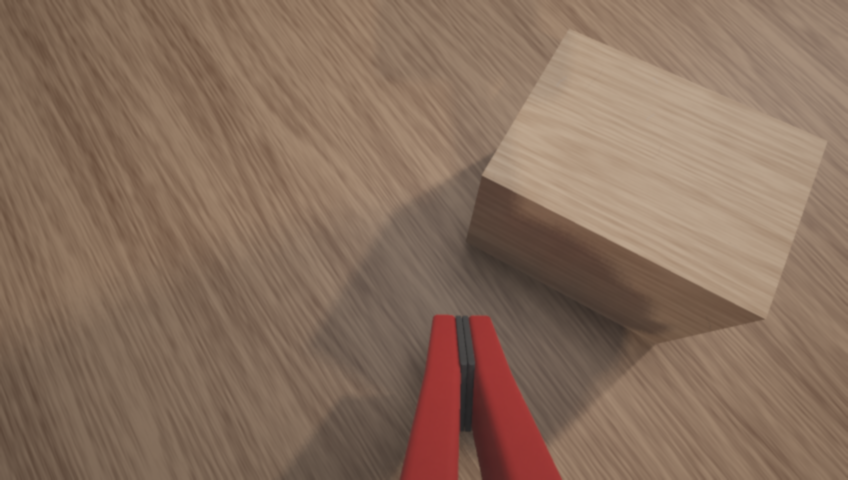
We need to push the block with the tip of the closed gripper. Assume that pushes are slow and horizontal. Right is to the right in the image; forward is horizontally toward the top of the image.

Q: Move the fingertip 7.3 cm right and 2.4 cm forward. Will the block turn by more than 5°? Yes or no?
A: Yes

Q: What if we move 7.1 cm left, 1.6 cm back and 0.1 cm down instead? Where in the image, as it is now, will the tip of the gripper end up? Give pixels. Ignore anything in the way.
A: (227, 400)
